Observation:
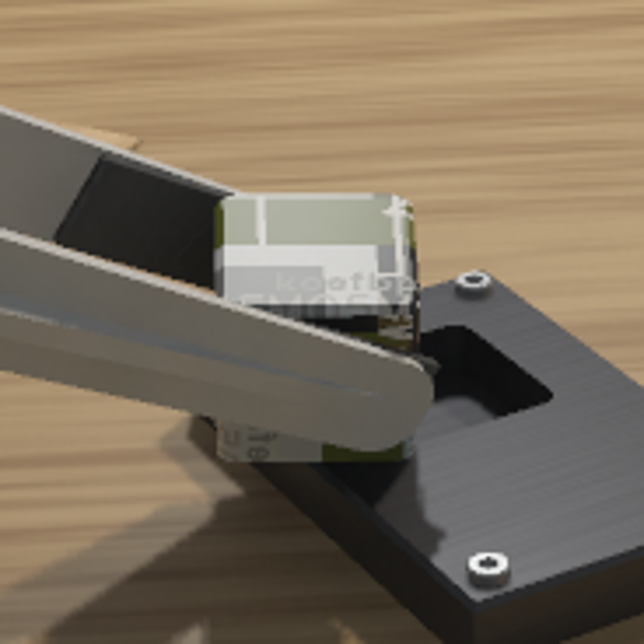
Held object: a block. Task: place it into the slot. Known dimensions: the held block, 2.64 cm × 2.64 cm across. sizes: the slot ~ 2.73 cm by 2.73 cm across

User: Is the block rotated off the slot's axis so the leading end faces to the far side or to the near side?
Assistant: far side
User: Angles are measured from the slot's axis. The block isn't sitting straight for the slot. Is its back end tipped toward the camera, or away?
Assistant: Toward
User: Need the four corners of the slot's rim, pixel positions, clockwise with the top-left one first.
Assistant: (295, 369), (461, 321), (562, 398), (390, 451)
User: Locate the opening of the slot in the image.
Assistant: (427, 384)
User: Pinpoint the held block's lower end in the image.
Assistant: (313, 404)
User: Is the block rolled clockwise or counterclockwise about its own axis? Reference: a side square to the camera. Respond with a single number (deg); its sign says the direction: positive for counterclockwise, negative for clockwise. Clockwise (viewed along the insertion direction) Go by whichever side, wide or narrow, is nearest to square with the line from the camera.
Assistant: 2
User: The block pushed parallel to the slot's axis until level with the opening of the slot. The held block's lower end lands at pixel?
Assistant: (314, 422)
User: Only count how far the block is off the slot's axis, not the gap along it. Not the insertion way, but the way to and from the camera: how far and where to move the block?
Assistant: 9.6 mm farther from the camera
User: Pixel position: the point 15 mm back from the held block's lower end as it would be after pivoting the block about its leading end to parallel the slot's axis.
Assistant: (308, 307)
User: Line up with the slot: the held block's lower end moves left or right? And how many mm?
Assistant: 15.8 mm right
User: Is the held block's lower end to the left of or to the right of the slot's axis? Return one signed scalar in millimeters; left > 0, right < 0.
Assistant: 15.8
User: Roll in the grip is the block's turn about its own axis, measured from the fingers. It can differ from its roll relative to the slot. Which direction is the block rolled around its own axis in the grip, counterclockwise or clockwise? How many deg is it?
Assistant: 27° clockwise
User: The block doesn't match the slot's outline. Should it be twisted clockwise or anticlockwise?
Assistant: anticlockwise
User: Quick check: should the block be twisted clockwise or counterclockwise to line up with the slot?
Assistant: counterclockwise
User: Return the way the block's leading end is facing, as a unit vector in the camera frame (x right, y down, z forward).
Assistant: [-0.05, 0.79, 0.61]
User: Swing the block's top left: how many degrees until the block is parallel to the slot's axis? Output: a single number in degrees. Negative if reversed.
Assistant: 3
